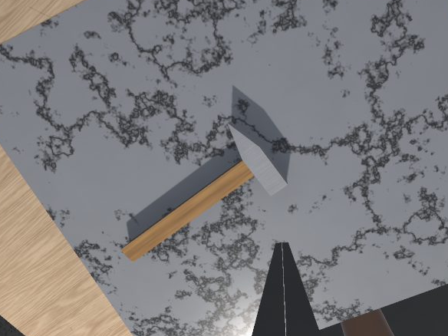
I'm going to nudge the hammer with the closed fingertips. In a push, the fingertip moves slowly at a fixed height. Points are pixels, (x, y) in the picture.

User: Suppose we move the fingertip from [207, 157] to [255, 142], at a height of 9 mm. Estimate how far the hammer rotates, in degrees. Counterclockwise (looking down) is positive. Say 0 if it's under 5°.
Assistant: -24

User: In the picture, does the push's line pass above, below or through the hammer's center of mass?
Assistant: Above it

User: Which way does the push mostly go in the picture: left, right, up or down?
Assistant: right
